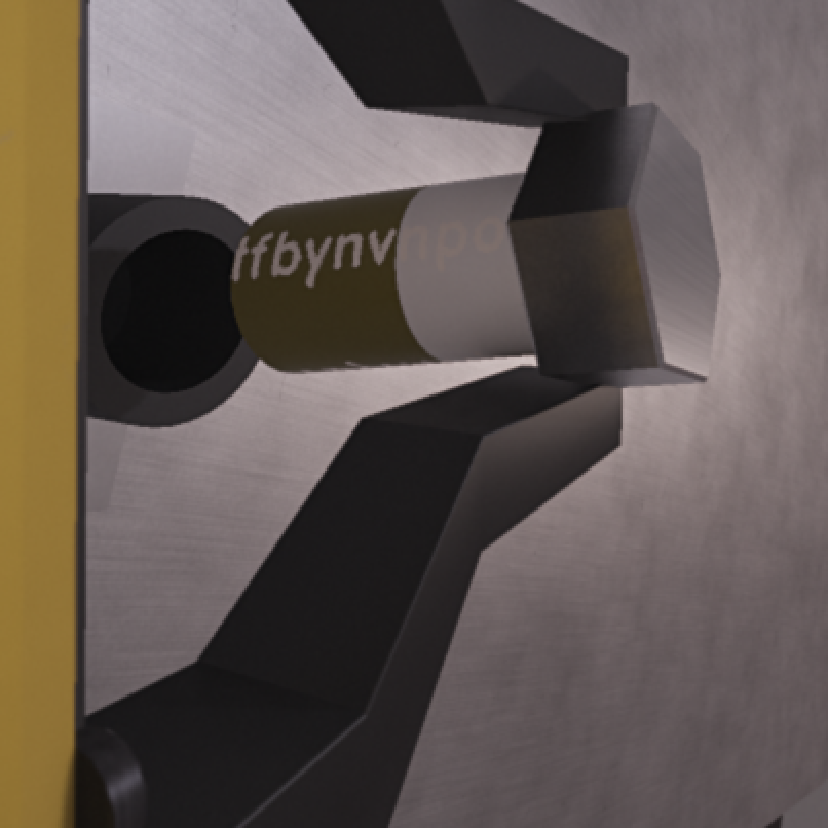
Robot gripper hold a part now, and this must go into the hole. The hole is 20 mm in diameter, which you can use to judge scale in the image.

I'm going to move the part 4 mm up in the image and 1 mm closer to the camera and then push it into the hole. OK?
No. That move goes the wrong way. Swing the part's back end 9° down in the image and 6° closer to the camera, pivoting on its tip. Move the part 4 mm down in the image and 1 mm closer to the camera. Then push it straight in.
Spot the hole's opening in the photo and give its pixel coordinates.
(181, 310)
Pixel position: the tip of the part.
(282, 290)
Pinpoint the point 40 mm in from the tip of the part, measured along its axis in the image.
(599, 255)
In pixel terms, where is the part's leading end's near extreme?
(230, 282)
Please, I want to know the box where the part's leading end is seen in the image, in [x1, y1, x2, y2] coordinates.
[230, 224, 326, 357]
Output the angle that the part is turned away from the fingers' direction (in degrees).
96°
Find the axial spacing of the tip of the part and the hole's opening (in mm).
15 mm
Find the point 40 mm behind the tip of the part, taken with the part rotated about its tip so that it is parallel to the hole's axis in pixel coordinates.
(580, 316)
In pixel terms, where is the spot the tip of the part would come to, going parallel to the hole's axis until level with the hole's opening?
(190, 282)
